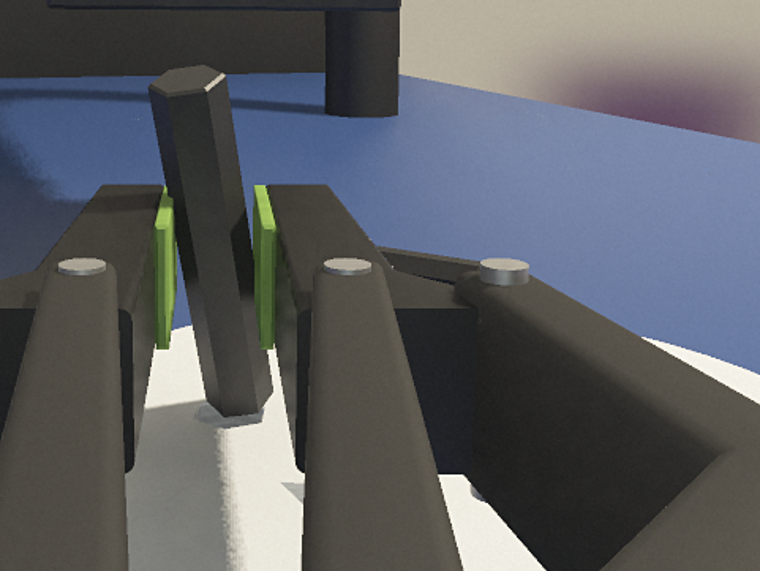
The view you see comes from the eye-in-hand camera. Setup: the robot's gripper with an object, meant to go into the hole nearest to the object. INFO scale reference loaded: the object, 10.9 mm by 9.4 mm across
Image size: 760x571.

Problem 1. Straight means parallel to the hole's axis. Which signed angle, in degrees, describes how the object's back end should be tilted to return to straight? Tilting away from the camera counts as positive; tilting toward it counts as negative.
+17°
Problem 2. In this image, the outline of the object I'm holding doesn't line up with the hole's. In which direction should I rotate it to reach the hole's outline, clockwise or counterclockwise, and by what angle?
Counterclockwise, 23°.
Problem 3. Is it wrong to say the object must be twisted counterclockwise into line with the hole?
No
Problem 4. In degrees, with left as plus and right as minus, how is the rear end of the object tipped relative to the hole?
+8°
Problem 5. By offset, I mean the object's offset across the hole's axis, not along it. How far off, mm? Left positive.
-2 mm
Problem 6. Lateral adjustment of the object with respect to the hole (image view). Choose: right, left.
Left
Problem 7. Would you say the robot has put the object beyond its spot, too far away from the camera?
Yes
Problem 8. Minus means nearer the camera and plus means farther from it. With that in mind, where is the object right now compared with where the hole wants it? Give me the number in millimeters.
+2 mm
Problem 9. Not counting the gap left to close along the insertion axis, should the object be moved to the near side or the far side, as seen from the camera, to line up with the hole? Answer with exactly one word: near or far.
near
